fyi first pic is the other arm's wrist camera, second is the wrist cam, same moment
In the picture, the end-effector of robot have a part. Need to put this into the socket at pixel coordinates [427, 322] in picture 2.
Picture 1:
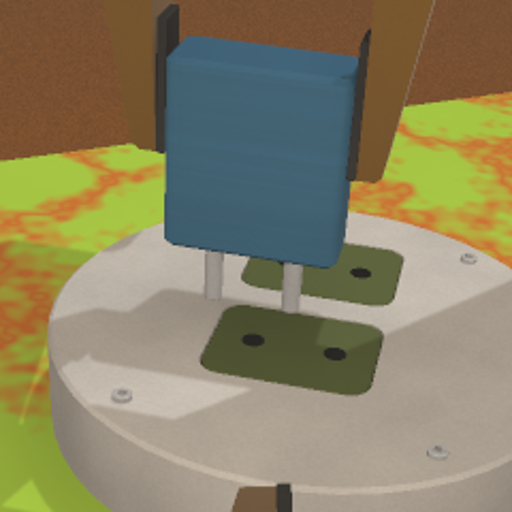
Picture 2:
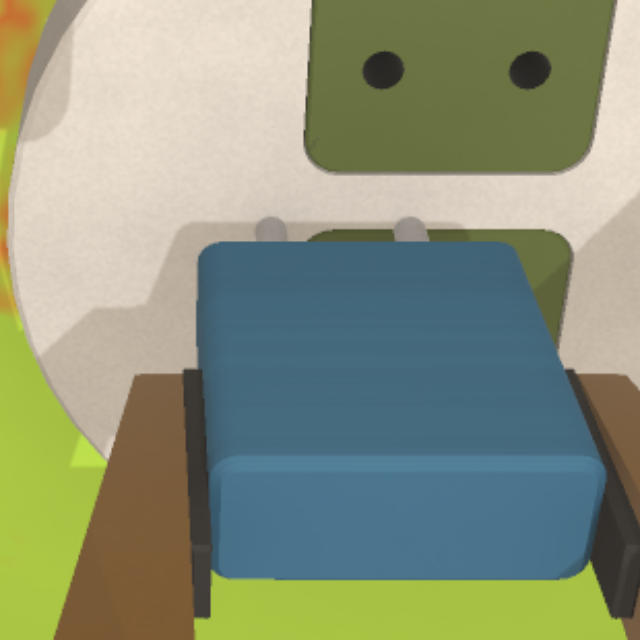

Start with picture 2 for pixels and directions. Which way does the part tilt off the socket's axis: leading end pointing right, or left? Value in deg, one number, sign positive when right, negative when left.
0

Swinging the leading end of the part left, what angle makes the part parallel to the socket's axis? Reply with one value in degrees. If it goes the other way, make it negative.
0

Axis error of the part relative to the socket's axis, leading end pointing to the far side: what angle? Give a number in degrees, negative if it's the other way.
0

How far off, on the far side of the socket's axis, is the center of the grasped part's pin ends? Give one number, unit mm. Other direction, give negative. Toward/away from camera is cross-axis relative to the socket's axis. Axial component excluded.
-18.9

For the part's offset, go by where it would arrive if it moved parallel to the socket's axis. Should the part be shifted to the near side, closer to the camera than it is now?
No

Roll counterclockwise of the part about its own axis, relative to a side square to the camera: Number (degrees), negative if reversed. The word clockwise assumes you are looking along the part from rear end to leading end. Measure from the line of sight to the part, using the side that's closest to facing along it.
-14
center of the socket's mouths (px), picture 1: (293, 346)
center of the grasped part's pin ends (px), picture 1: (251, 303)
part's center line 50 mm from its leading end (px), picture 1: (263, 103)
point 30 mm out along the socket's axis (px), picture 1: (304, 228)
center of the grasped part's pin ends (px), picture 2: (339, 228)
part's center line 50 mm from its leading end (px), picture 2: (390, 461)
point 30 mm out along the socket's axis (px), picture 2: (466, 456)
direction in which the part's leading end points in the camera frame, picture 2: [0.00, -0.51, 0.86]
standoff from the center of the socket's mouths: 0.2 mm
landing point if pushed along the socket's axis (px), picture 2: (339, 228)
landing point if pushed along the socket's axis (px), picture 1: (251, 303)

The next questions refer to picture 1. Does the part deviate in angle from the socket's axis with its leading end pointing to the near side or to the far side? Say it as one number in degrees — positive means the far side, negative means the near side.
0
